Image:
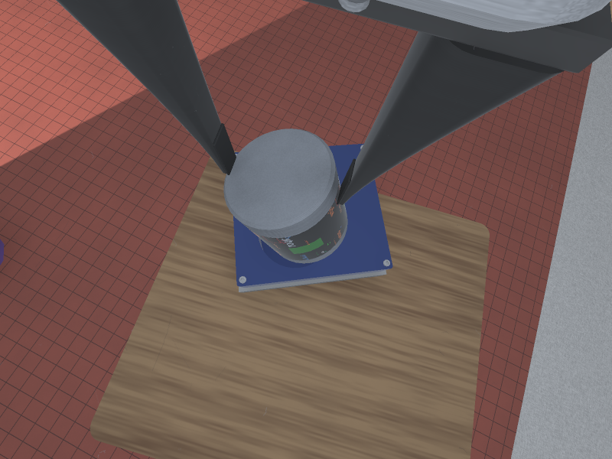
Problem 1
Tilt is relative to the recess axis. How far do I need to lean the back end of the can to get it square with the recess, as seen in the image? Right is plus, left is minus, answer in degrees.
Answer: 18°
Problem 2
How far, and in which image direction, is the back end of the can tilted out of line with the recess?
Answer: 18° to the left
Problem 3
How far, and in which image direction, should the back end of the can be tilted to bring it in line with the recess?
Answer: 18° to the right
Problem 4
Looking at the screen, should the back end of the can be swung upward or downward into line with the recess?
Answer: downward
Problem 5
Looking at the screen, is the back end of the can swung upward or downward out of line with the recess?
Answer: upward
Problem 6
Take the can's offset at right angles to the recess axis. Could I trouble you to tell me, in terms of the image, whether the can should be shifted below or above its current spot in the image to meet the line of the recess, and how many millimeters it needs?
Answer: Above, 3 mm
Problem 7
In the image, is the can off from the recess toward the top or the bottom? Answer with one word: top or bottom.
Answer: bottom
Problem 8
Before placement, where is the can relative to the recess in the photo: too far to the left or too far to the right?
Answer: It's too far to the right.
